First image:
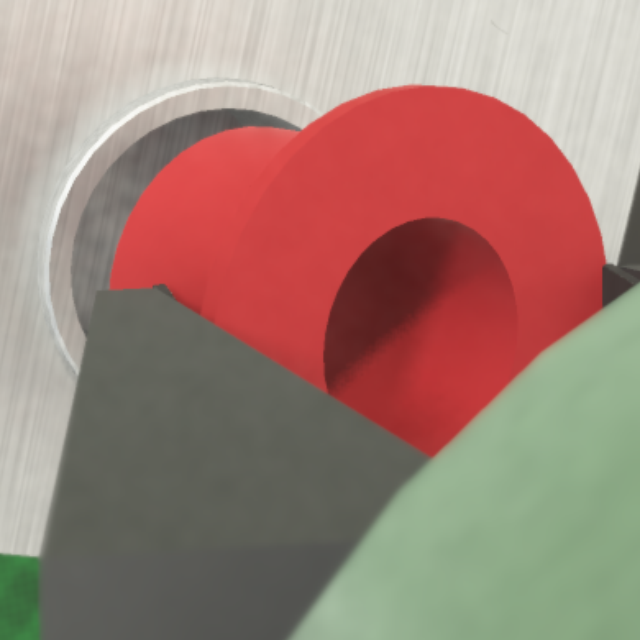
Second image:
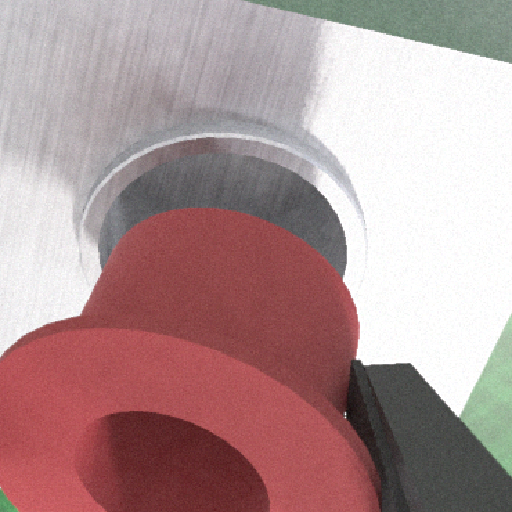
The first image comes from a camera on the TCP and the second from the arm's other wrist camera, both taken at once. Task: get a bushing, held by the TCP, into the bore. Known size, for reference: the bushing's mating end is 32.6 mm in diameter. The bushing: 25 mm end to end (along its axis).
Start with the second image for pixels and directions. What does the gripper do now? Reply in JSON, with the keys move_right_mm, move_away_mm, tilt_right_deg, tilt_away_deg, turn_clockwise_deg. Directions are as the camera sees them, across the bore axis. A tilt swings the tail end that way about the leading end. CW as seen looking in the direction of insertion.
{"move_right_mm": -1.2, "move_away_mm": 0.0, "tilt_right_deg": 13, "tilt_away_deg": -4, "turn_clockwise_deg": 0}
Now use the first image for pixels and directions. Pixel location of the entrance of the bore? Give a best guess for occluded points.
x=220, y=261
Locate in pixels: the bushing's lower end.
x=248, y=288
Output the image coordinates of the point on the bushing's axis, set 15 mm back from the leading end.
x=347, y=318
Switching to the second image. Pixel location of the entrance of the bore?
x=222, y=256
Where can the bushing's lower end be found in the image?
x=229, y=310
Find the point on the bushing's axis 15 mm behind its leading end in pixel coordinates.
x=195, y=406
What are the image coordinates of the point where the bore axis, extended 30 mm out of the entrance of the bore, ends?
x=214, y=439
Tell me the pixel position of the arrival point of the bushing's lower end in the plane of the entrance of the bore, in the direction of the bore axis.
x=230, y=256
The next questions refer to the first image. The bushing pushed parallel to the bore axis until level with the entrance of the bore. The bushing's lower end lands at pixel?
x=210, y=262
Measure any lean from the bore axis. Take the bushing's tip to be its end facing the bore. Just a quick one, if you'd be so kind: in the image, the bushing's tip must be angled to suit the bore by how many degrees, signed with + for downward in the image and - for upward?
-4°
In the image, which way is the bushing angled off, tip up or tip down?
Tip down
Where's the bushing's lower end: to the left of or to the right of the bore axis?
Left
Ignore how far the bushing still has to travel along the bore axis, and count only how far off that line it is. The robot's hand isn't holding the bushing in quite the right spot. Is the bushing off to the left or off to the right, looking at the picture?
It's off to the left.
